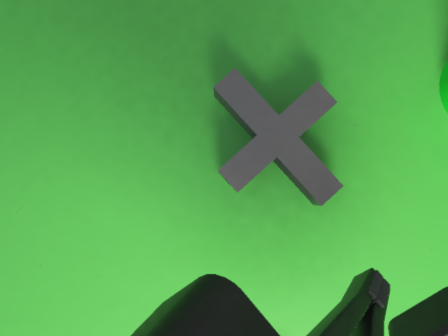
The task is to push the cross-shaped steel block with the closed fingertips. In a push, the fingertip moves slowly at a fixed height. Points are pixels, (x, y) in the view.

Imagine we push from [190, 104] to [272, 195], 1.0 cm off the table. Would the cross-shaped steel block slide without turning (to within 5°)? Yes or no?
No
